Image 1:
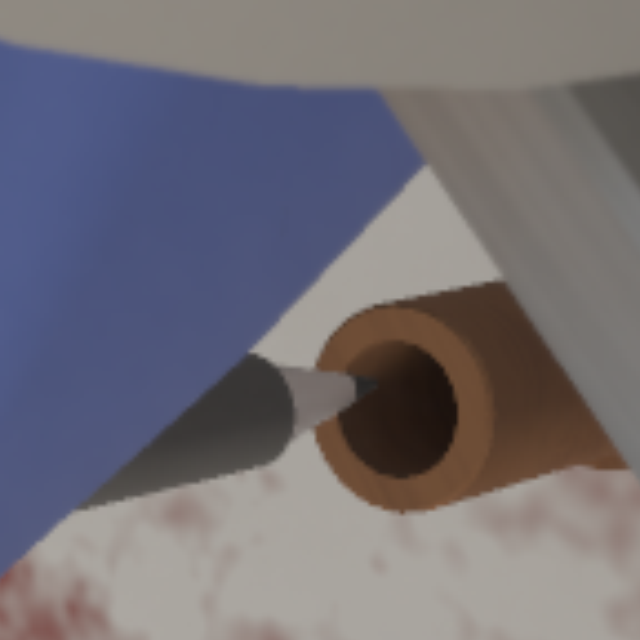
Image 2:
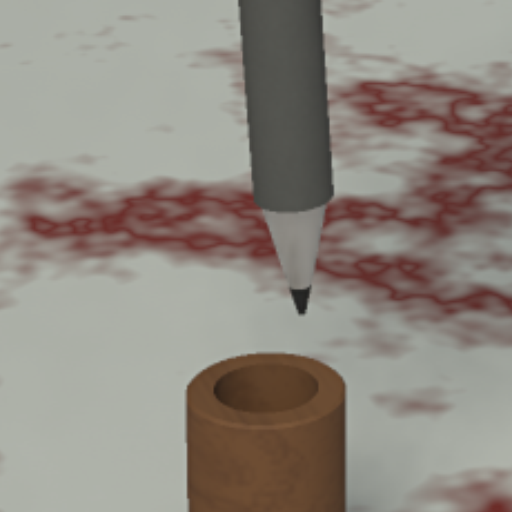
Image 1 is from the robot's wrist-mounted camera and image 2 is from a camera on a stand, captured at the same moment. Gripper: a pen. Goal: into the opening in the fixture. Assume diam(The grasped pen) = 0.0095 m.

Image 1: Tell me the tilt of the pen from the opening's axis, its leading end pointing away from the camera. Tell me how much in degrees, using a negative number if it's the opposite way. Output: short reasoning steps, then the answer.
Leading end at (372, 383)
20 mm back along its center line: (210, 418)
If it were straight, that would be at (222, 419)
The difference has a component of 11.6 px further from the camera
At about 9.85 px/mm, that's 11.6 / 9.85 = 1.2 mm
Its back end leans asin(1.2 / 20) = 3° that way, so its leading end points nearer to the camera
Answer: -3
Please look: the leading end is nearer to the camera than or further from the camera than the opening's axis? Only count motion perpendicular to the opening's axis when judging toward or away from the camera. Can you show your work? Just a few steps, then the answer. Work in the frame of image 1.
Image 1: leading end at (372, 383), opening at (395, 409)
Image 2: leading end at (302, 313), opening at (266, 388)
Let g be the gap along the axis, d the offset away from image 1's camera, and s the offset downward in image 1
s ≈ -2.7 mm
In image 1 it looks 1.3 mm out along the axis: 0.58 g + 0.81 d + 0.01 s = 1.3
In image 2 it looks 8.8 mm out along the axis: 0.88 g - 0.01 d - 0.47 s = 8.8
Solving: g = 8.5 mm, d = -4.5 mm
Answer: Nearer
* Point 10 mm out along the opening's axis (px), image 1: (327, 427)
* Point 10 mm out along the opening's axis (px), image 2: (265, 313)
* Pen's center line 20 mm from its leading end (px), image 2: (291, 160)
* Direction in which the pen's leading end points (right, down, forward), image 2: [0.01, 0.94, 0.34]
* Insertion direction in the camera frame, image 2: [-0.05, 0.94, 0.34]
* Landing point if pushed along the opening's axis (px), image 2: (302, 375)
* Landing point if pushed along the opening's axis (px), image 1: (430, 369)
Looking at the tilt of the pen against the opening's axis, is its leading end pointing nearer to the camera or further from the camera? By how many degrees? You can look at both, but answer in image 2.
1° nearer
